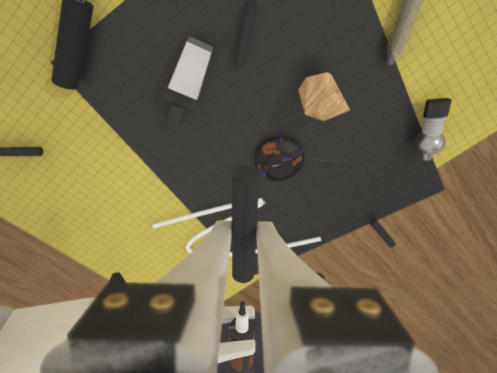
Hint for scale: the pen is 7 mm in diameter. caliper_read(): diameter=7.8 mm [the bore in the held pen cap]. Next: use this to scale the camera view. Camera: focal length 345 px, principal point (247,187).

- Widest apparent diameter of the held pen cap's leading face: 22 px
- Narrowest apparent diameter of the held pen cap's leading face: 17 px
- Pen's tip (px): (242,302)
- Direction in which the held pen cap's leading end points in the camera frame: [-0.02, 0.82, 0.57]
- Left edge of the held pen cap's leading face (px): (232,274)
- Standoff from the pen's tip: 26.3 mm
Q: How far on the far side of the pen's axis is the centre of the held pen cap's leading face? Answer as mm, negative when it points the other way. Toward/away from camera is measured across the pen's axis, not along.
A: -5.1
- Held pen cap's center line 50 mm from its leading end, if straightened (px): (245,181)
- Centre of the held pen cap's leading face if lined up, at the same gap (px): (243,266)
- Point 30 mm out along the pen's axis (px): (243,260)
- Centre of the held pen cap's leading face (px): (243,274)
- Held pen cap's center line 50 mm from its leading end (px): (245,181)
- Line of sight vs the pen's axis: 37.1°
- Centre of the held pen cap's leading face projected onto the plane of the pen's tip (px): (242,311)
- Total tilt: 0.3°
